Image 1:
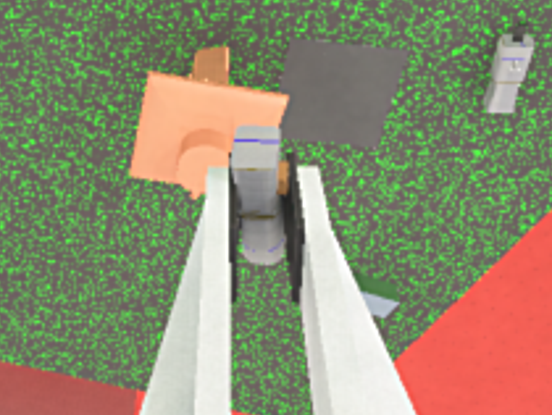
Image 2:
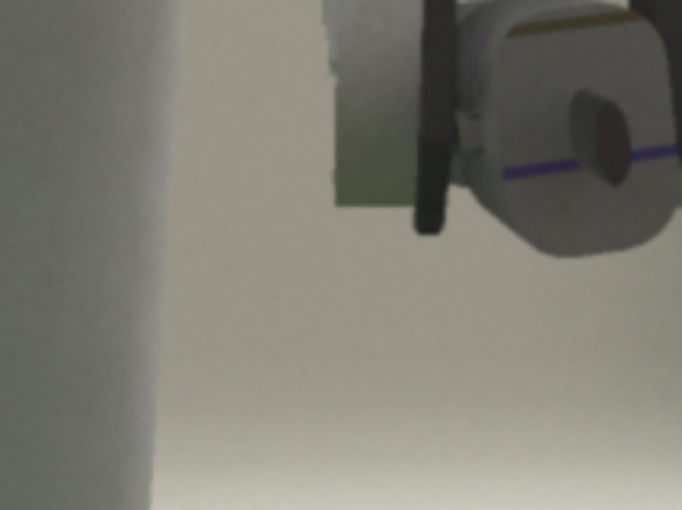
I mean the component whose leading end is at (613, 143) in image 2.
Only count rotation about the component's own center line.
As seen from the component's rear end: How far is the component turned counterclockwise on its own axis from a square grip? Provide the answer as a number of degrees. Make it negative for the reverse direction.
-8
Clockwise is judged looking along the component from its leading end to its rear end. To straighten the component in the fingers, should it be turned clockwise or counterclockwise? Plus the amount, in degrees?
8° clockwise
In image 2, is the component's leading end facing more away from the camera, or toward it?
toward
